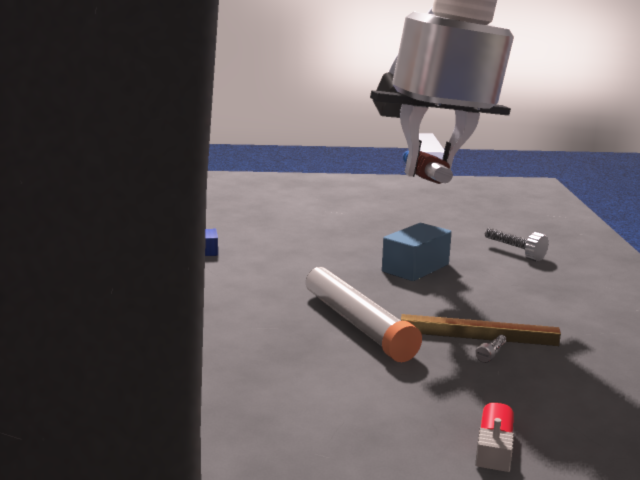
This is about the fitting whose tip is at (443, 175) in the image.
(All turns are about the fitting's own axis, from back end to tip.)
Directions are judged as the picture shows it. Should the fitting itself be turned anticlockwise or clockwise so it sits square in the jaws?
Anticlockwise
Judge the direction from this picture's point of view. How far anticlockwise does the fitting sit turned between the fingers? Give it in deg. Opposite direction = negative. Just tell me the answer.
-13
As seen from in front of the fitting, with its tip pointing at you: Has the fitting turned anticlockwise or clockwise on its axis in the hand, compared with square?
Clockwise
